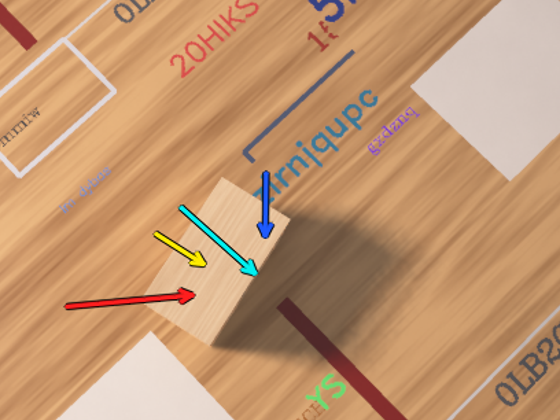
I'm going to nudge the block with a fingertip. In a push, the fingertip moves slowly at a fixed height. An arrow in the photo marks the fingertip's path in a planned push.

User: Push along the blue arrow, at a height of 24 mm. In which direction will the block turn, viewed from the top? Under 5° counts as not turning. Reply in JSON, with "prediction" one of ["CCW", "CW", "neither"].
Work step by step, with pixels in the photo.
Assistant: The push goes from [266, 173] to [265, 235].
In the photo, it goes mostly down.
The center of mass is at [216, 267].
The push's line passes right of the center of mass.
Pushing down, right of the center of mass, turns it clockwise.
Answer: {"prediction": "CW"}
